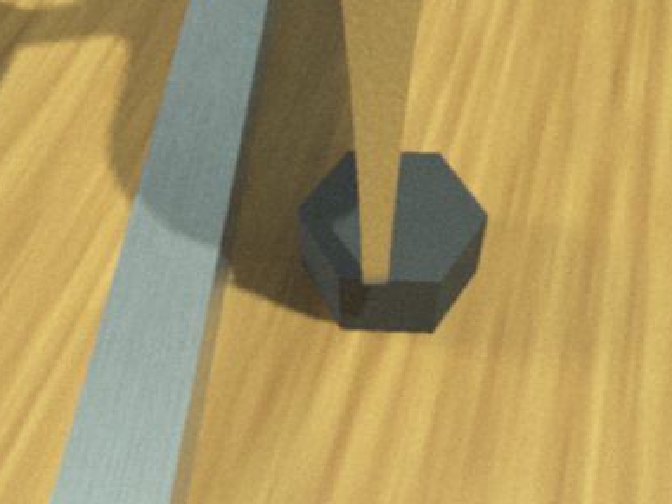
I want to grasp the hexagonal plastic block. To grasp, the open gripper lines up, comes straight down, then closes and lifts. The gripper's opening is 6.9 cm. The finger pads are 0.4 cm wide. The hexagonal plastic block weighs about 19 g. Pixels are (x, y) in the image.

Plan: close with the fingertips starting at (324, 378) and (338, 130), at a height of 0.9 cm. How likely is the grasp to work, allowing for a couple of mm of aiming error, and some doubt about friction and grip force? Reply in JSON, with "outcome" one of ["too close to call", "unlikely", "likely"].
{"outcome": "too close to call"}
